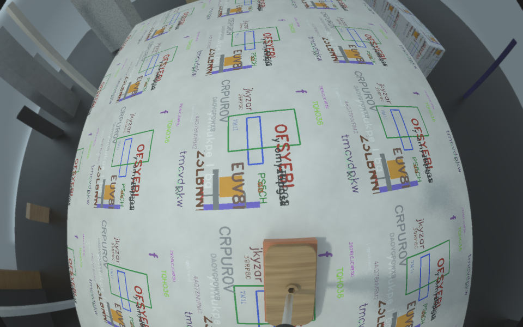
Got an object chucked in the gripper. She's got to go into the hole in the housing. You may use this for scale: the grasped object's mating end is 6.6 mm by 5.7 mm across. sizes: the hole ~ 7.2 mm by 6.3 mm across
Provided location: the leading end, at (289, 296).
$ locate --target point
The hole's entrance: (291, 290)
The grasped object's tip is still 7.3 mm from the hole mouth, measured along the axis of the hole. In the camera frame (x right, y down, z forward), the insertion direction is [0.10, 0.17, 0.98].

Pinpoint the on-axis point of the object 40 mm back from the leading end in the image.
(286, 320)
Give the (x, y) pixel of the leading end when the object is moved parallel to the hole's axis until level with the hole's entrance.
(289, 292)
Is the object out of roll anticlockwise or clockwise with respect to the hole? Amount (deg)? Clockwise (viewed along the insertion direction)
Unclear from this view: probably between 15° clockwise and 27° anticlockwise. A closer look or another angle would help.
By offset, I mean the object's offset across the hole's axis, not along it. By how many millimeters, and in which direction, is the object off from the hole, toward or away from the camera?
2 mm away from the camera
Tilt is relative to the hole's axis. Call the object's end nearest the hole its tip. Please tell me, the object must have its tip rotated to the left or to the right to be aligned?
To the left.
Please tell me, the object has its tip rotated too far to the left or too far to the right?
Too far to the right.
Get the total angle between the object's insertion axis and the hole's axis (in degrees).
5°
